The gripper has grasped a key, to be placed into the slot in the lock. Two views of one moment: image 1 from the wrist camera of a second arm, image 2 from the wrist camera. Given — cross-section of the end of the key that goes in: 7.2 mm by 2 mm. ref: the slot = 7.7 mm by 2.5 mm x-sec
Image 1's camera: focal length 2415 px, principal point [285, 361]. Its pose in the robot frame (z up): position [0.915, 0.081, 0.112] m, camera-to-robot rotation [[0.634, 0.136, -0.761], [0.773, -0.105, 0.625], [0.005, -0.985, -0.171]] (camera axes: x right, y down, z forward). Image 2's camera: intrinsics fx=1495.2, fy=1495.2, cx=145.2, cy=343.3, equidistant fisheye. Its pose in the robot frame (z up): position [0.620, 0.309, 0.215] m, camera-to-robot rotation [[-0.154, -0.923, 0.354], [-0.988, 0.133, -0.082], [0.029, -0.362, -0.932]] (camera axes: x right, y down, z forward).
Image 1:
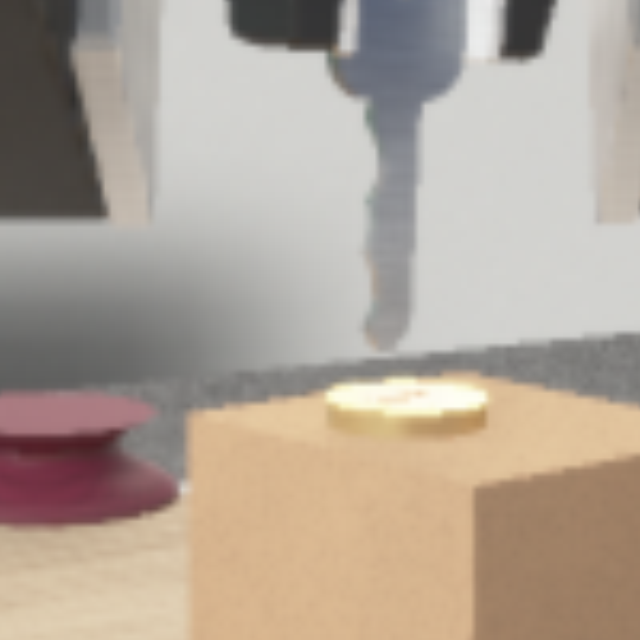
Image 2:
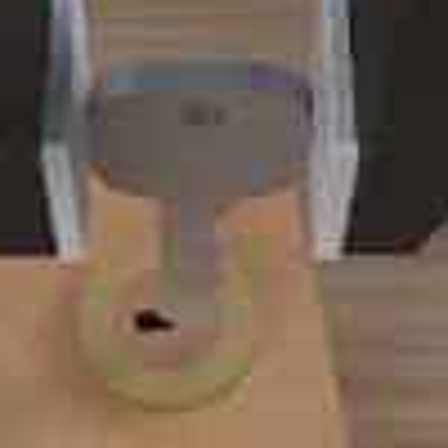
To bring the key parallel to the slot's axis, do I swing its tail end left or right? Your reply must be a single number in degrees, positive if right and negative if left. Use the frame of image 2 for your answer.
2.1
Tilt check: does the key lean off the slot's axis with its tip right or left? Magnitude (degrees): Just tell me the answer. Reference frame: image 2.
2.1 degrees right
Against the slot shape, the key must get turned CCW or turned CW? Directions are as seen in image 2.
CCW
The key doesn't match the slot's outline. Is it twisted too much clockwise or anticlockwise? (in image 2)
clockwise
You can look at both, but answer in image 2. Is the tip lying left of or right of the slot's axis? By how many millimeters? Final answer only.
2.5 mm right
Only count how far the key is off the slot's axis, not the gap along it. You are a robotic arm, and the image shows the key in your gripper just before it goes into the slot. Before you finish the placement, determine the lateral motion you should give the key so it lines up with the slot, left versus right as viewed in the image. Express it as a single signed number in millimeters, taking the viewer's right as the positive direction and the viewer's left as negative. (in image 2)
-2.5 mm
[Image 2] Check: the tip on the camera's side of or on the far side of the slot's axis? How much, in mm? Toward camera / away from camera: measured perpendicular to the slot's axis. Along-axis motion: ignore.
2.2 mm to the camera's side
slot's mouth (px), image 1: [406, 396]
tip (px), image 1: [382, 349]
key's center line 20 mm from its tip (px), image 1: [389, 198]
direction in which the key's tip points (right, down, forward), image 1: [-0.04, 0.99, 0.16]
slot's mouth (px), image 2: [167, 319]
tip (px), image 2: [190, 319]
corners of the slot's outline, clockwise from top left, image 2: [133, 313], [198, 305], [202, 324], [137, 333]
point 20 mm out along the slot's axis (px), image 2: [176, 247]
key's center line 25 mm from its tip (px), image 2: [195, 221]
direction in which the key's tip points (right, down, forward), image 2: [0.01, 0.37, 0.93]
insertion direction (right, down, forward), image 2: [-0.03, 0.36, 0.93]
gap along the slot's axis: 6.1 mm
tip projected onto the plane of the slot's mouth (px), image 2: [187, 339]
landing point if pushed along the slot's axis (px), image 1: [382, 395]
